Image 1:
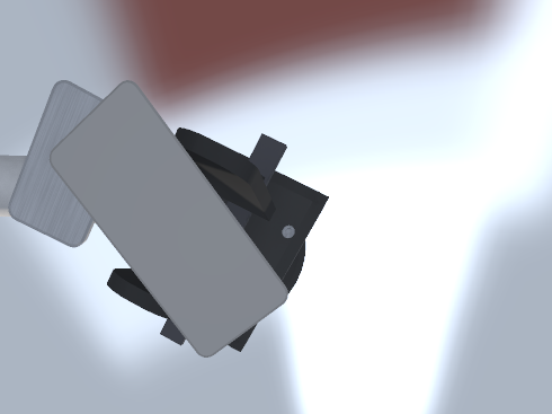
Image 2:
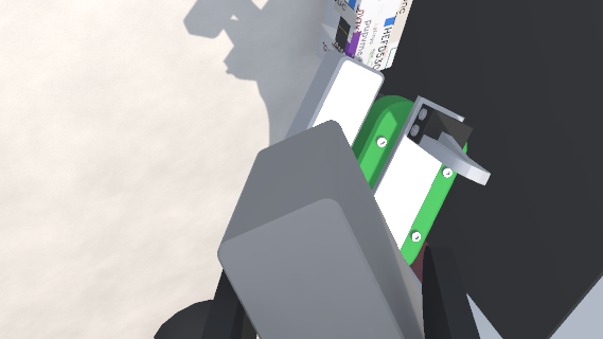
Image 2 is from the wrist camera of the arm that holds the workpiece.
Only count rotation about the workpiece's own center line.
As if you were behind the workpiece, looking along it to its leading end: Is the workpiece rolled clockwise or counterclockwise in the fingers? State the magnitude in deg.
counterclockwise, 25°
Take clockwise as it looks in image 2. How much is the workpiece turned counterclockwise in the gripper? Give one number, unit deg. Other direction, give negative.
+25
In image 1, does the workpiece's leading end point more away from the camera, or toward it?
toward
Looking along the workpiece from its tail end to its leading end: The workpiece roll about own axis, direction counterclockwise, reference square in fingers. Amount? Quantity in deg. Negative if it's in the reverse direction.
+25
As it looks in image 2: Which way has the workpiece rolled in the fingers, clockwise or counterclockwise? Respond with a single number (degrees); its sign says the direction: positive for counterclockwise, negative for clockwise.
+25
